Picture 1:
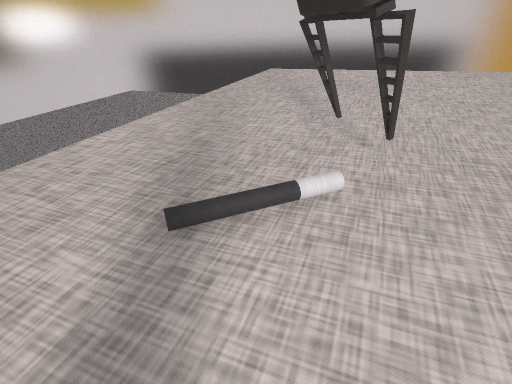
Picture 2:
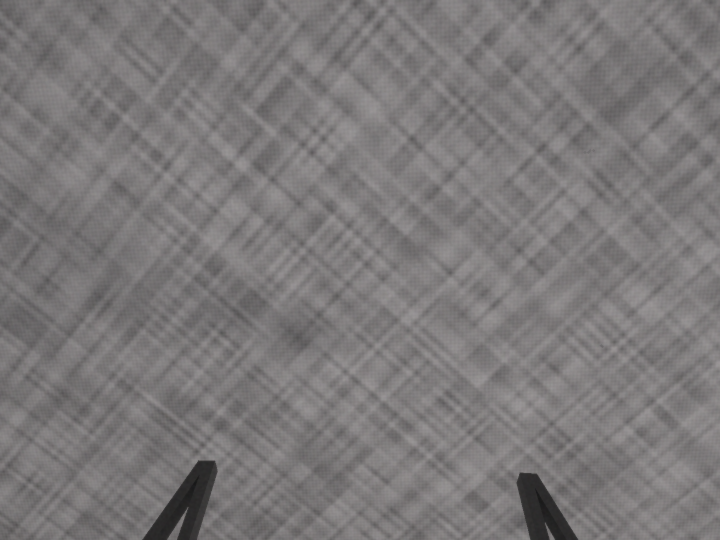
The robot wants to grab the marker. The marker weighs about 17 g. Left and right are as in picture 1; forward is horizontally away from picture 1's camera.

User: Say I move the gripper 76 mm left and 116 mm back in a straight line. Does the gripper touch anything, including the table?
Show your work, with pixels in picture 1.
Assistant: Path of the gripper's tip: [361, 126] to [302, 181]
Height above the table: 30 mm to 30 mm
Nothing is in the way.
Answer: No.
